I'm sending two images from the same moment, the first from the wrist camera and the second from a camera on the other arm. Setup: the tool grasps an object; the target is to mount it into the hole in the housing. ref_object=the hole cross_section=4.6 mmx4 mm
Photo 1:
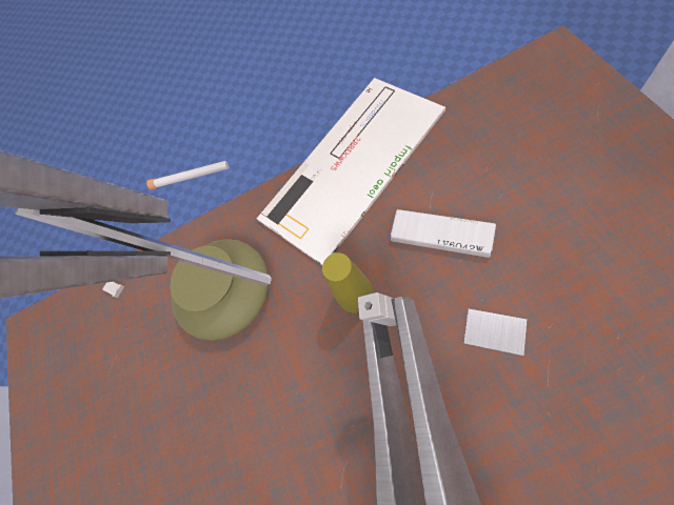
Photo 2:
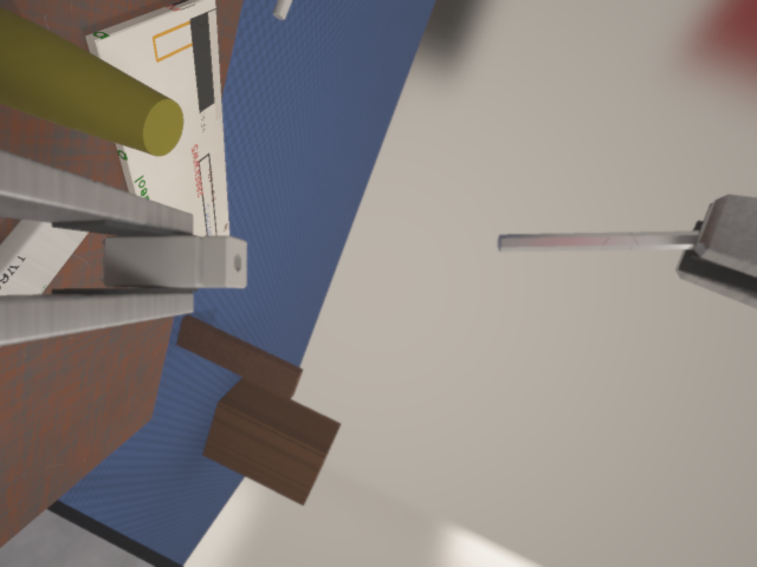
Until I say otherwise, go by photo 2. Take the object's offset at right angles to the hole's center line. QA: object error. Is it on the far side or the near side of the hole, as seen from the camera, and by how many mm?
Far side, 1.0 mm

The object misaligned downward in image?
No
